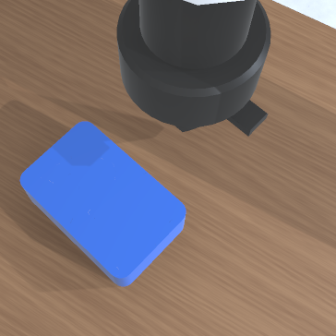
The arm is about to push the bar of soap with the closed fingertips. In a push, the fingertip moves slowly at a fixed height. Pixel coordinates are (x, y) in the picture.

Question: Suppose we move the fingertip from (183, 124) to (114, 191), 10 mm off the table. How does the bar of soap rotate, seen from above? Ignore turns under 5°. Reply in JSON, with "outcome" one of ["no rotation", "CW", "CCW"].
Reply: {"outcome": "no rotation"}
